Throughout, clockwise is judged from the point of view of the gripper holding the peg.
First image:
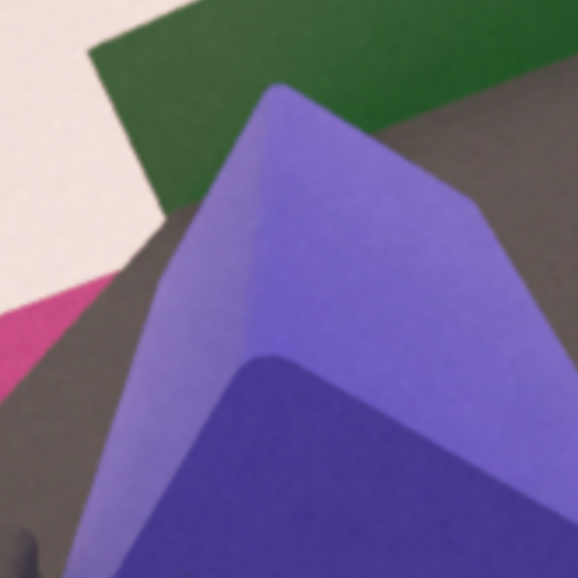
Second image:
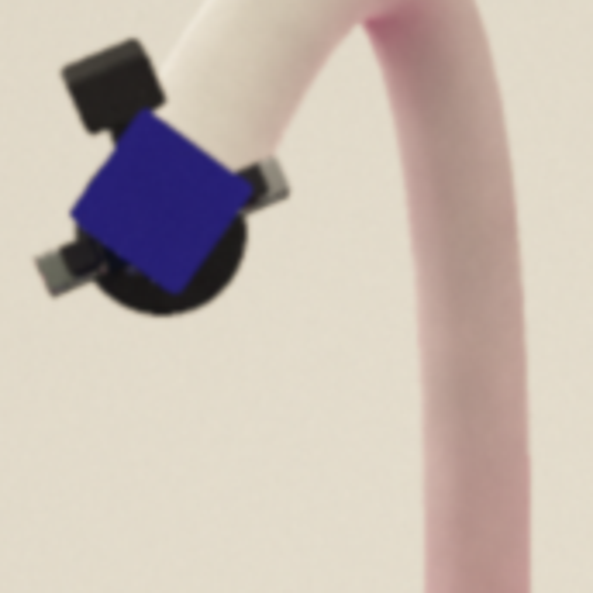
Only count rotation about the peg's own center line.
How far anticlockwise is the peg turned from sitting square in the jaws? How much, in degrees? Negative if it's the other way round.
-30
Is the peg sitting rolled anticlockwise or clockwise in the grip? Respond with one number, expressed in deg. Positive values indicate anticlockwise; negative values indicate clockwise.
-30
